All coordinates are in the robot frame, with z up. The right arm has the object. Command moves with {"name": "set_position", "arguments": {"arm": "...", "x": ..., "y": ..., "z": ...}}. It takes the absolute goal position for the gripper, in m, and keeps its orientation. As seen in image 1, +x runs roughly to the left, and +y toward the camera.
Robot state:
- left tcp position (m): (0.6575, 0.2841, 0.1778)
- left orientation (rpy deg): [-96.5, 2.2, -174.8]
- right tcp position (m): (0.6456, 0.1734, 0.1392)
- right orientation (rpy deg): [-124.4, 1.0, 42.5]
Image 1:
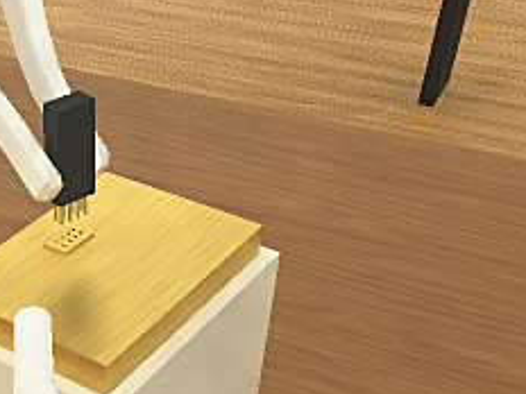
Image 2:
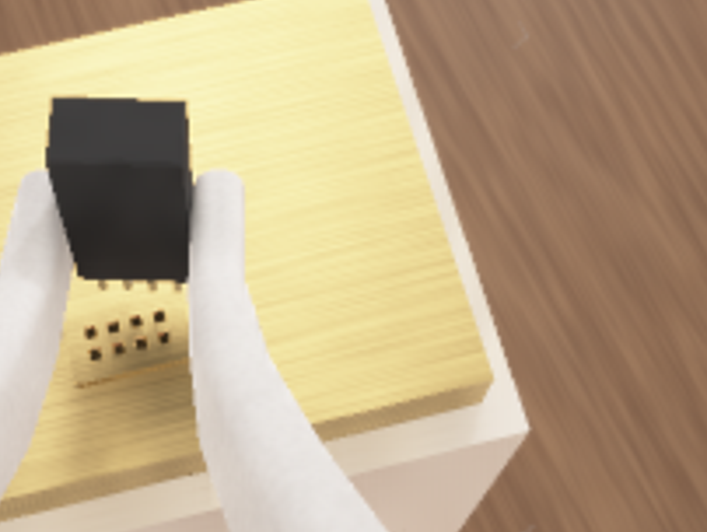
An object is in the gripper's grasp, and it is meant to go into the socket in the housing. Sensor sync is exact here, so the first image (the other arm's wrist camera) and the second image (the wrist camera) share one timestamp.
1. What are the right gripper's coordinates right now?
(0.6456, 0.1734, 0.1392)
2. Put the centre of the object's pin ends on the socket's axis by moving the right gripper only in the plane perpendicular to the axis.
{"name": "set_position", "arguments": {"arm": "right", "x": 0.6464, "y": 0.1694, "z": 0.1392}}
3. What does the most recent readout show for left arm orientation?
[-96.5, 2.2, -174.8]
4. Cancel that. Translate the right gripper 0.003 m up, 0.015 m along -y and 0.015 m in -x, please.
{"name": "set_position", "arguments": {"arm": "right", "x": 0.6306, "y": 0.1584, "z": 0.1422}}
